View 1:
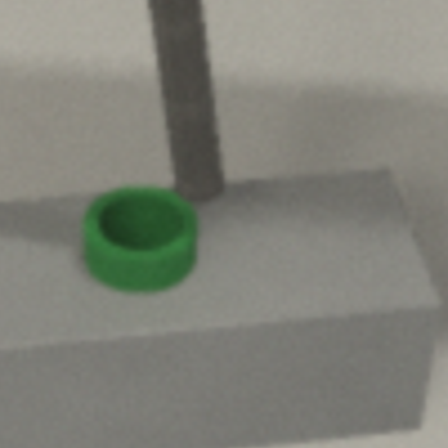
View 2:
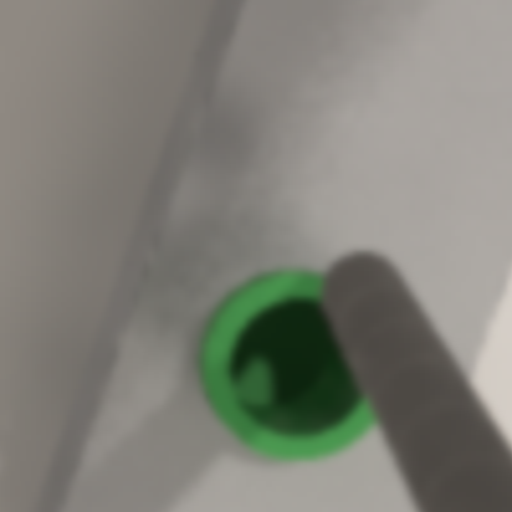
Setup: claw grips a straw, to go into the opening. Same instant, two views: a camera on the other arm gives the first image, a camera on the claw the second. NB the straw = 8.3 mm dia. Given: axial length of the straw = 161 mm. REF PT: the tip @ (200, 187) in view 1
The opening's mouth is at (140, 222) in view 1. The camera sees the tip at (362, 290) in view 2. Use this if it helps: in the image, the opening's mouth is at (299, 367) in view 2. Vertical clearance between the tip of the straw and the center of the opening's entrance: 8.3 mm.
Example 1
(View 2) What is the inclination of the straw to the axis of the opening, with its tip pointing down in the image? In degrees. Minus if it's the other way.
-7

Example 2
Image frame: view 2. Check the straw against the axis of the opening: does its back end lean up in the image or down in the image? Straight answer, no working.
Down

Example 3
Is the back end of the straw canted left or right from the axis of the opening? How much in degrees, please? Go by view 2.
Left, 3°

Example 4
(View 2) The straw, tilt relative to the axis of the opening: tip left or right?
Right

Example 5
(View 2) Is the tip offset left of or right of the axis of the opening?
Right

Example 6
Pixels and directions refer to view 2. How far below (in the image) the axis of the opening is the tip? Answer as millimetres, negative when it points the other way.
-8.7

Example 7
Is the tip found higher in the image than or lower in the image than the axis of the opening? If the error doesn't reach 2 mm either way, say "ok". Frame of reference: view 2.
Higher
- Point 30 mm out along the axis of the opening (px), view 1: (140, 81)
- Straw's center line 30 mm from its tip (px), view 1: (181, 44)
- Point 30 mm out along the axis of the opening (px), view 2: (340, 399)
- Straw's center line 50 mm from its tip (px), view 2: (422, 402)
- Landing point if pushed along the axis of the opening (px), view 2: (350, 285)
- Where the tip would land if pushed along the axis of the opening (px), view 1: (199, 224)

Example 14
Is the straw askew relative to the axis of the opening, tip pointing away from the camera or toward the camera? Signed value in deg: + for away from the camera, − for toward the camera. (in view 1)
1

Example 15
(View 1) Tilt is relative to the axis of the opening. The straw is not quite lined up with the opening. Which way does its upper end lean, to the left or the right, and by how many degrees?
To the left, 7°
